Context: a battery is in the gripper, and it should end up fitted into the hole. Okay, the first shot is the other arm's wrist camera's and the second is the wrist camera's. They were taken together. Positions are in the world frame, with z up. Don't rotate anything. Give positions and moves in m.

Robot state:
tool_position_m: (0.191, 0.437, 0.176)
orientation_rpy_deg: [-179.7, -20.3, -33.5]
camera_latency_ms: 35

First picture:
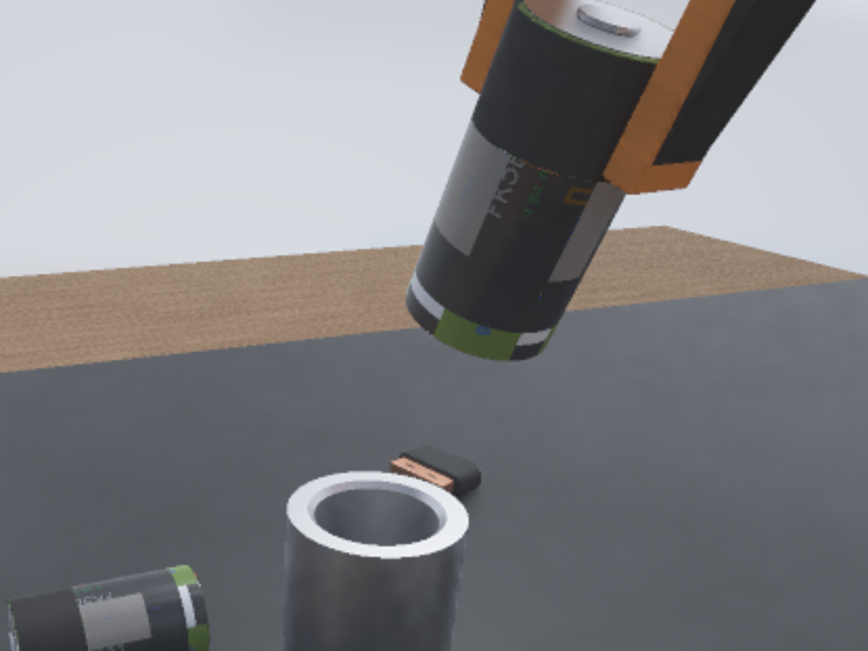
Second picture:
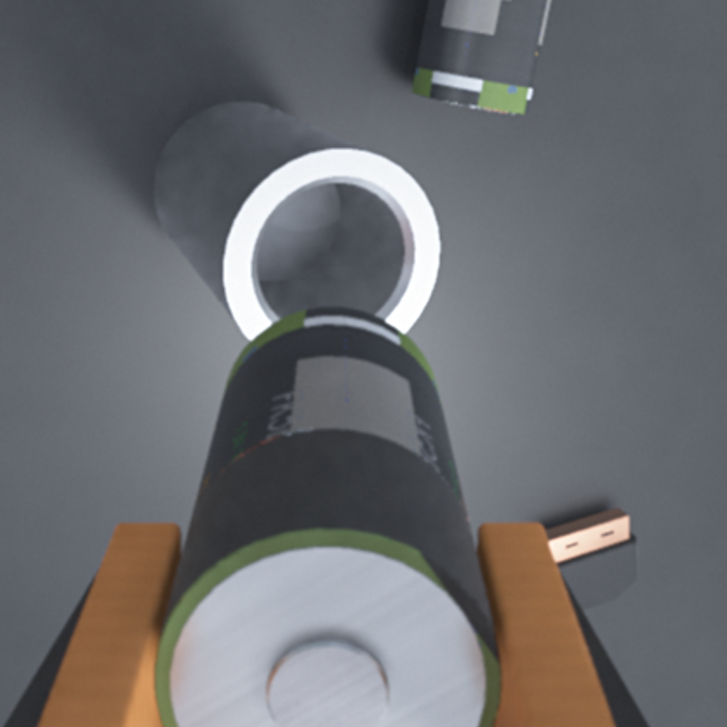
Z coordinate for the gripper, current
0.176
